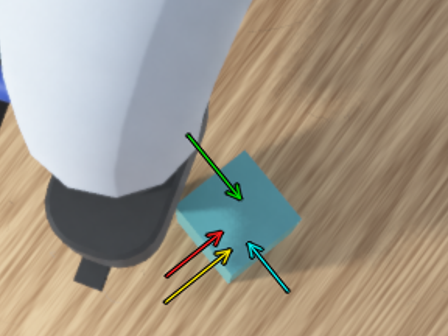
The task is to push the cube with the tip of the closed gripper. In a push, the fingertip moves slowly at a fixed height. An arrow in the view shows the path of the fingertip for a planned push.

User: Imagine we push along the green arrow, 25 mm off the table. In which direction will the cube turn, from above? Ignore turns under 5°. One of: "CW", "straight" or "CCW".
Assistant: CW
